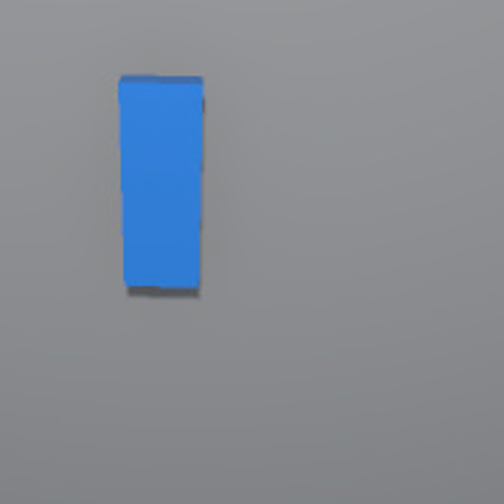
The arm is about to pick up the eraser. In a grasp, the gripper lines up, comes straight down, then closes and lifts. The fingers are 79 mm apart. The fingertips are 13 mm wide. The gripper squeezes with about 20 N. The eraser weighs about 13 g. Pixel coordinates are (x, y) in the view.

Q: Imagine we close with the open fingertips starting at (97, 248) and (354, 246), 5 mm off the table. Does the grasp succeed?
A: Yes
